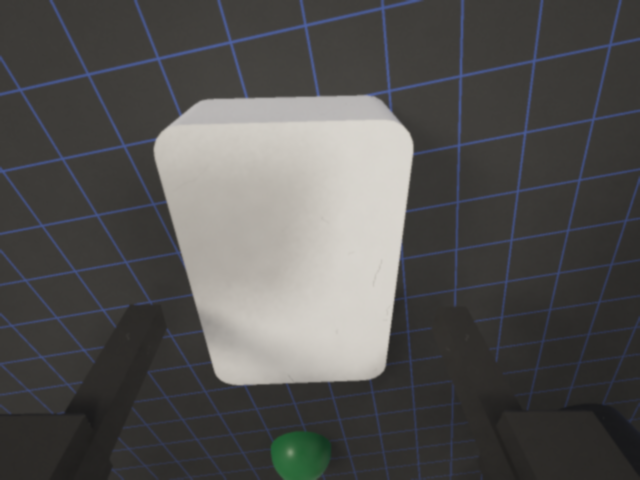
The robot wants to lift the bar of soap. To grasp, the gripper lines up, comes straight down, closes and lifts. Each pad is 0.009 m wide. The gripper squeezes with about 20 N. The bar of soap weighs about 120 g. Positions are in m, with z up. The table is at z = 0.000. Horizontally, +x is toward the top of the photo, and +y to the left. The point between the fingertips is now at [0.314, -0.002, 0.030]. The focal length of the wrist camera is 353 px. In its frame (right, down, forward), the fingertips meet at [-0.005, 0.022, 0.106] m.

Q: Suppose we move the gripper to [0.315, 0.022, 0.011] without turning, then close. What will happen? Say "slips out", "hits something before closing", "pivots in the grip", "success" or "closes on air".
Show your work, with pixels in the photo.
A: Open fingertips: [111, 271] and [346, 274]
Their height above the table: 0.011 m
Way in: a finger hits the bar of soap at [359, 300].
Answer: hits something before closing

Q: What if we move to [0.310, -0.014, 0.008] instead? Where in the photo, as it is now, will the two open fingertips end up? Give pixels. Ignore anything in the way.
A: [223, 275] and [444, 277]

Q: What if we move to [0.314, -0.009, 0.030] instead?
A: [188, 311] and [453, 312]
